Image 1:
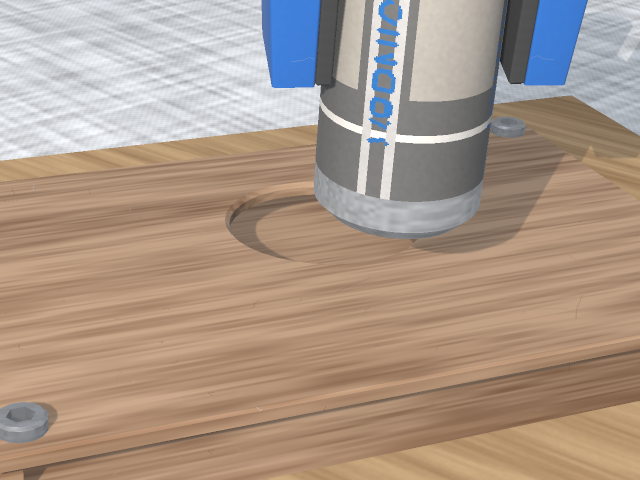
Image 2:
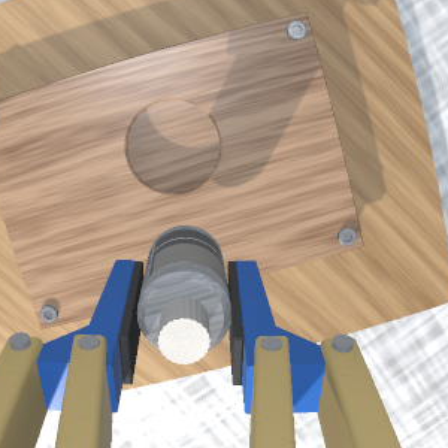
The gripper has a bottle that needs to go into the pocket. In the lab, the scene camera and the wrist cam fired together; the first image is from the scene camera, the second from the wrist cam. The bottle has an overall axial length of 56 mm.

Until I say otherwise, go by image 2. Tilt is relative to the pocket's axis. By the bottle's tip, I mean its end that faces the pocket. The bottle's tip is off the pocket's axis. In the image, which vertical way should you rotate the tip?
Down

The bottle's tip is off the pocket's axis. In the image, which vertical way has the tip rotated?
Up

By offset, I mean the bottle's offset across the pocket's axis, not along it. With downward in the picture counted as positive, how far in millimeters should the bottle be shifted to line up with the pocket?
-33.8 mm

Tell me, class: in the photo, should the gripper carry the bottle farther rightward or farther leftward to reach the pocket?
It should carry it farther leftward.
